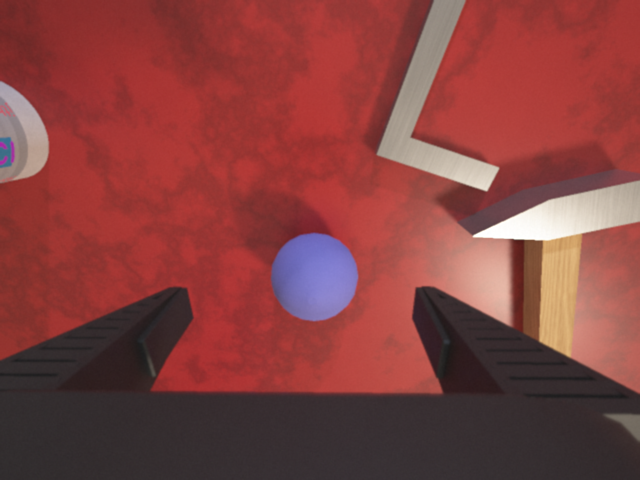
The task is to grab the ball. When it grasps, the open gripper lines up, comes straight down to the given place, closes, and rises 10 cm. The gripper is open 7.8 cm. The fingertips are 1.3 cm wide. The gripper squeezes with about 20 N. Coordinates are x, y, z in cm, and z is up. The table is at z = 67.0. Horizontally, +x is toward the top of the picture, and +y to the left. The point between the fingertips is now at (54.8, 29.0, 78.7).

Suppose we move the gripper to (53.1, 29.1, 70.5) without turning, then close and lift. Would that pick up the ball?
No.

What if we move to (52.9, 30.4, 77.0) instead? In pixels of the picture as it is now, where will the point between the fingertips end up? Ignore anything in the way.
(271, 316)

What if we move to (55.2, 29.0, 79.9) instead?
(297, 314)

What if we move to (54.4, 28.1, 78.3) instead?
(325, 306)

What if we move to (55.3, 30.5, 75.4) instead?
(272, 251)
